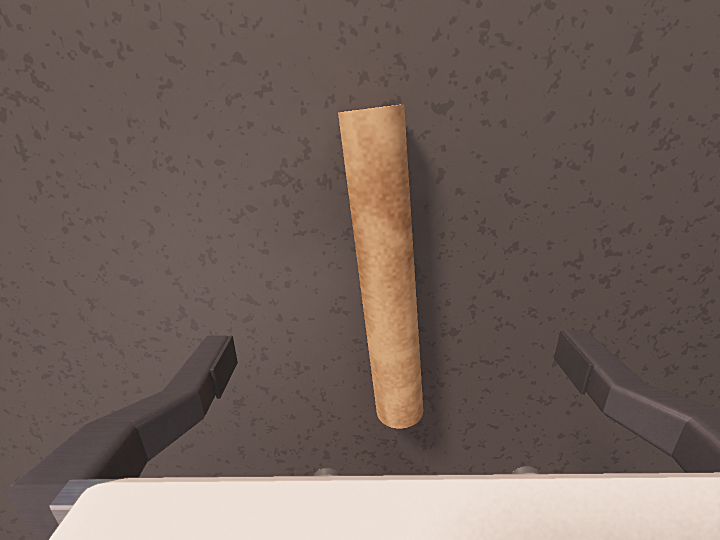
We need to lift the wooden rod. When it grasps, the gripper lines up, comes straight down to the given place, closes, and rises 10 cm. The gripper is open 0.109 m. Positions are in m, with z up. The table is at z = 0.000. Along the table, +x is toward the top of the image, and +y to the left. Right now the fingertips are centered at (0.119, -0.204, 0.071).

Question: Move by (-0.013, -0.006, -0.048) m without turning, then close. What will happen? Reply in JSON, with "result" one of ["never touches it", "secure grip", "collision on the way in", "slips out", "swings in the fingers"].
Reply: {"result": "slips out"}

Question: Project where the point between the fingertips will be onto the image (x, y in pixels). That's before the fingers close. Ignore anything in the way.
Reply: (398, 308)

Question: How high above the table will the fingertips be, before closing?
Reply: 0.023 m

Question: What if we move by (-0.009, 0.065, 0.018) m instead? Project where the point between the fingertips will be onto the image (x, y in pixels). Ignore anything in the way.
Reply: (185, 407)

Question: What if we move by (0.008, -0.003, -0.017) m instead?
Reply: (400, 302)

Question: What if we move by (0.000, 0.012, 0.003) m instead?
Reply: (359, 352)

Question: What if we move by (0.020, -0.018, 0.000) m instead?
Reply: (453, 295)

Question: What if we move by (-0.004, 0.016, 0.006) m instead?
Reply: (346, 368)

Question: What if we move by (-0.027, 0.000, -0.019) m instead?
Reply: (388, 372)

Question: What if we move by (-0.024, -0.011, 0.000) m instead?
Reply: (423, 401)

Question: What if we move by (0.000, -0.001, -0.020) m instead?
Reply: (393, 315)
